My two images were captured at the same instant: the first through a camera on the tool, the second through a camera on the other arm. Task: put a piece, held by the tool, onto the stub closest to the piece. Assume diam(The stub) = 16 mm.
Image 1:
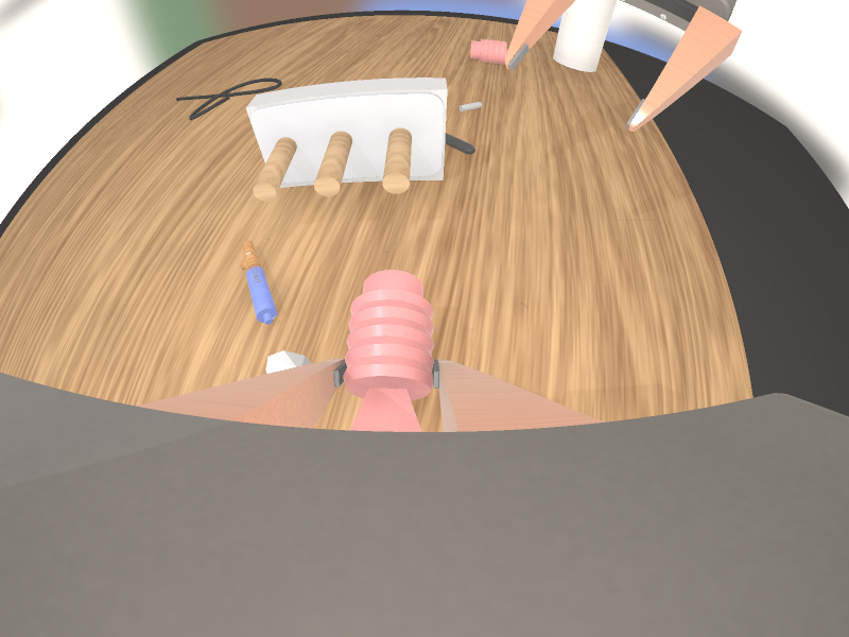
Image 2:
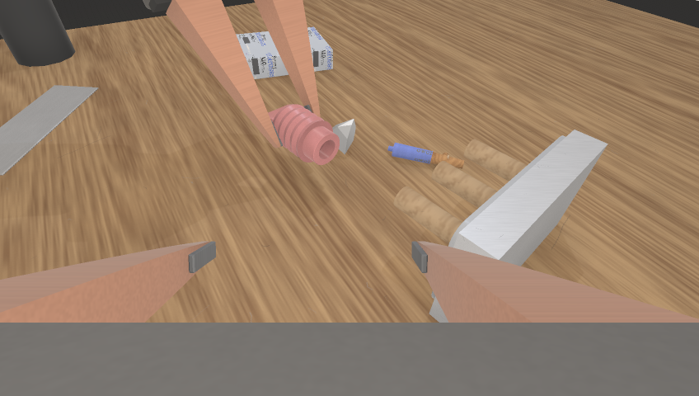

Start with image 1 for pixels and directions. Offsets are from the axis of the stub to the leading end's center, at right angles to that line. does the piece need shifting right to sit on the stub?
no
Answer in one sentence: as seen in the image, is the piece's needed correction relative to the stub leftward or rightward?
Its needed correction is leftward.
